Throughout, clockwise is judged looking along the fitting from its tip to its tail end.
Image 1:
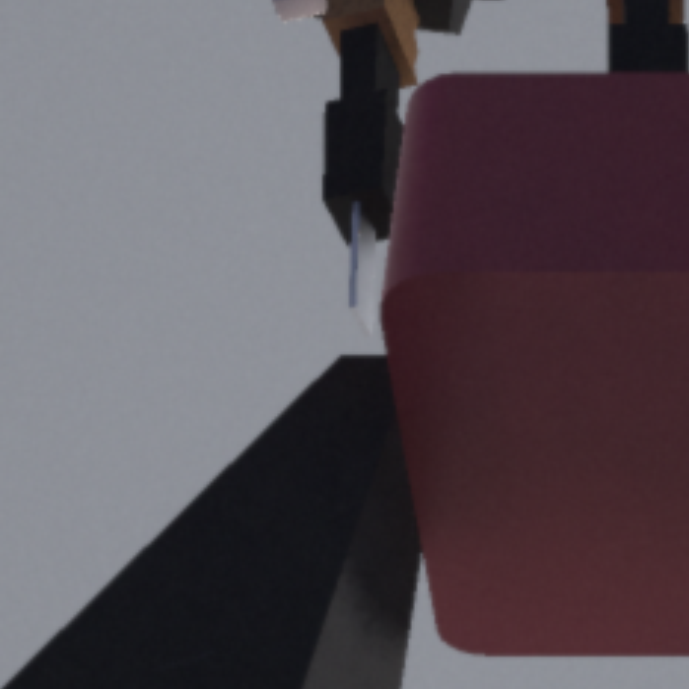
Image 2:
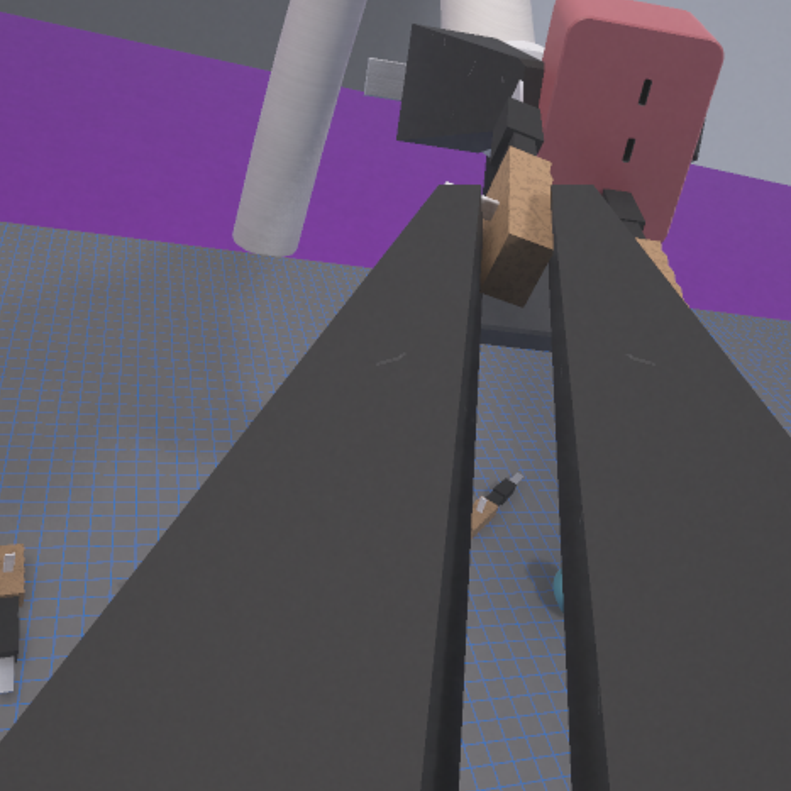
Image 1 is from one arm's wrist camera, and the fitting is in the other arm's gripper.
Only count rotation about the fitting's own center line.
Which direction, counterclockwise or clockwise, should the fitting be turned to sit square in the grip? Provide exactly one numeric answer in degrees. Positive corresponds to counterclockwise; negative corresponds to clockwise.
-24
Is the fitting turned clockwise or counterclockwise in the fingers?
counterclockwise
